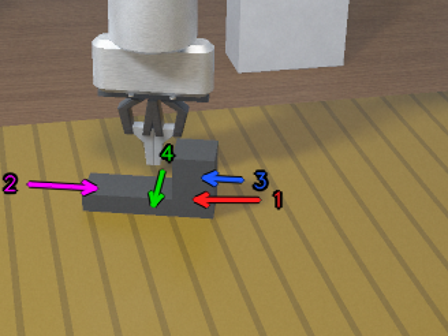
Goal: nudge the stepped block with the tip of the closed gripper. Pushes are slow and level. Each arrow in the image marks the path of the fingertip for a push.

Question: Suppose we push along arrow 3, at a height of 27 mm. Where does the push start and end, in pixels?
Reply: From [241, 180] to [204, 177]

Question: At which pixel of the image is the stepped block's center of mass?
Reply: [169, 184]

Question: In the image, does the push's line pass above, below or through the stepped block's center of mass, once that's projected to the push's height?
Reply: Through it

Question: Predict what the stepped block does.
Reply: It slides along with almost no turn.
